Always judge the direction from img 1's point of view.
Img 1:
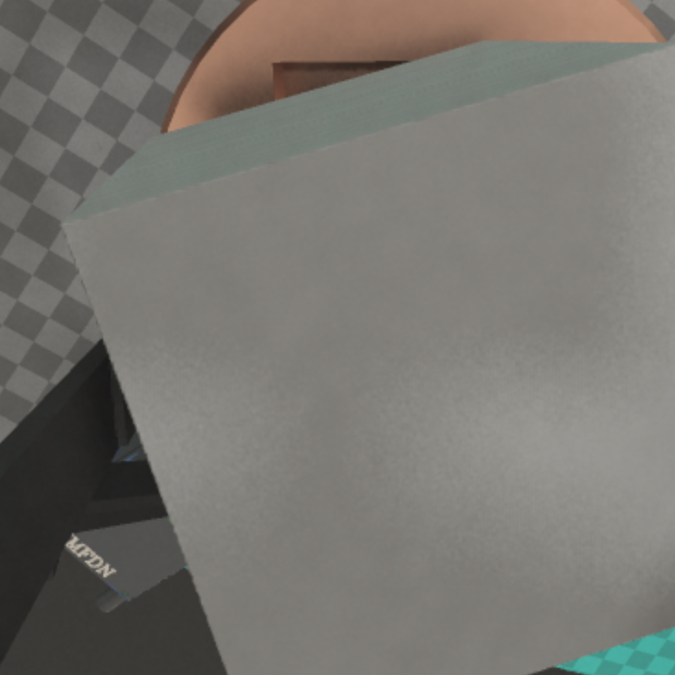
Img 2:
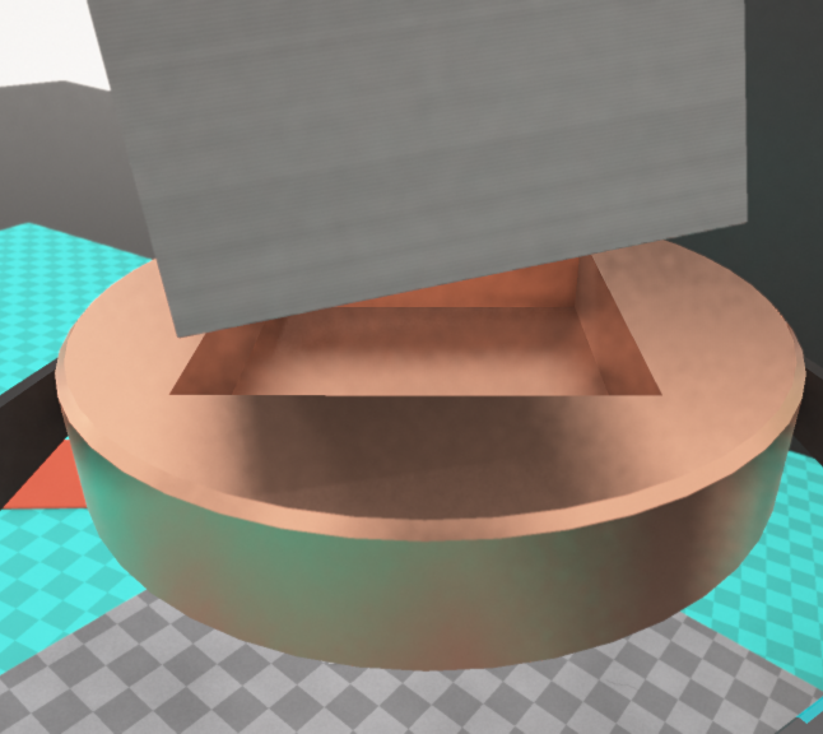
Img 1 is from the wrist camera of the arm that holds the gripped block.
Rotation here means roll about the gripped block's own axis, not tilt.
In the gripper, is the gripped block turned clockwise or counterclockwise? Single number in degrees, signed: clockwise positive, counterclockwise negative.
-15
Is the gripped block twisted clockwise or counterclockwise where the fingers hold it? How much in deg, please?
15 degrees counterclockwise
